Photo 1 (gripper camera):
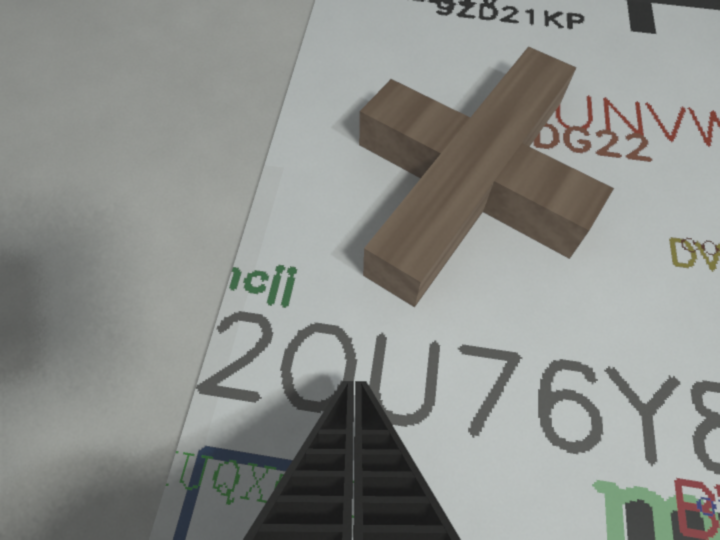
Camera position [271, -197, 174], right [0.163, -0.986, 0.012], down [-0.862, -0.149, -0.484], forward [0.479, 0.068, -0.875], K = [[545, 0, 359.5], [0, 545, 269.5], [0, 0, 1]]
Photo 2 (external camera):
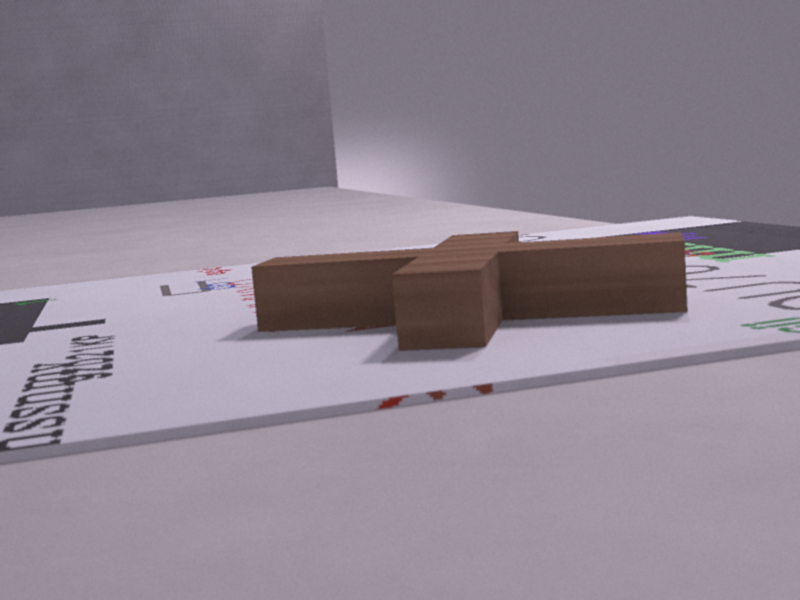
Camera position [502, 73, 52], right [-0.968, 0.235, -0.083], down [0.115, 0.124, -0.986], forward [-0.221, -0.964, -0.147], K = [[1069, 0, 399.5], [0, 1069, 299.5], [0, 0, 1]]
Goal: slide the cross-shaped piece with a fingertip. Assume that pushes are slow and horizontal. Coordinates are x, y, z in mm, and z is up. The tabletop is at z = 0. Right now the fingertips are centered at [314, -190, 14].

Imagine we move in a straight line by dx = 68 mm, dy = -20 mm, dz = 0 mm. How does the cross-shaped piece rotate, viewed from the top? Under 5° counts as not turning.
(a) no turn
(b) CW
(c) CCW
a

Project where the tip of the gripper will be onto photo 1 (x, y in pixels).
[442, 224]

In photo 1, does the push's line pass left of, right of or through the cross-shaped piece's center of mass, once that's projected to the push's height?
Through it
